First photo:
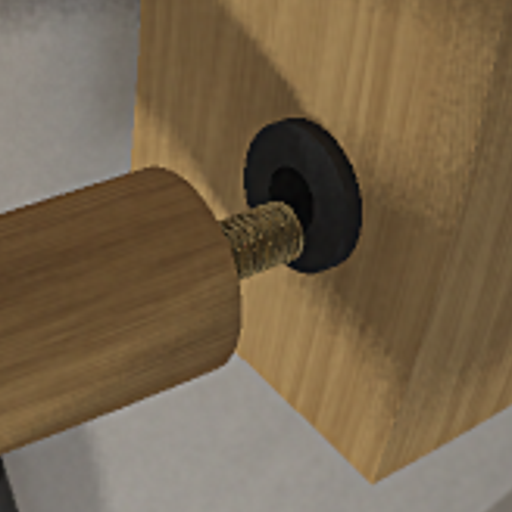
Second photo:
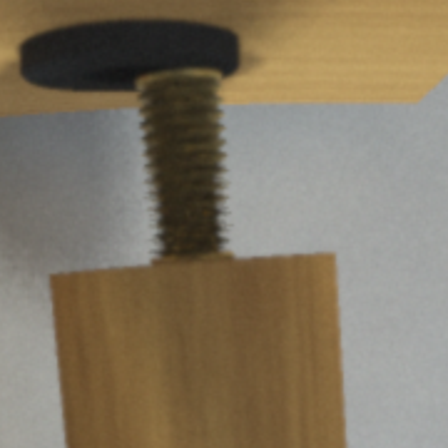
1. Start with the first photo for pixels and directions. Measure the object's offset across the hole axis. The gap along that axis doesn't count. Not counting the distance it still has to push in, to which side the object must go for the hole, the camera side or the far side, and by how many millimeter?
To the camera side, 3 mm.
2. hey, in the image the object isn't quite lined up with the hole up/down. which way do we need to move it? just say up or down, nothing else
up
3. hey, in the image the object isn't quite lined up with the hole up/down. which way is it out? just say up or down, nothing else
down
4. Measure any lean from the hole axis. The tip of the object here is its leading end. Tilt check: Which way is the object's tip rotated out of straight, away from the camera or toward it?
The tip is rotated 3° toward the camera.
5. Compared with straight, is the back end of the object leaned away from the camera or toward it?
Away from the camera
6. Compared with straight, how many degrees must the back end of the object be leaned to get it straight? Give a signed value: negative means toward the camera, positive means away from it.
-3°
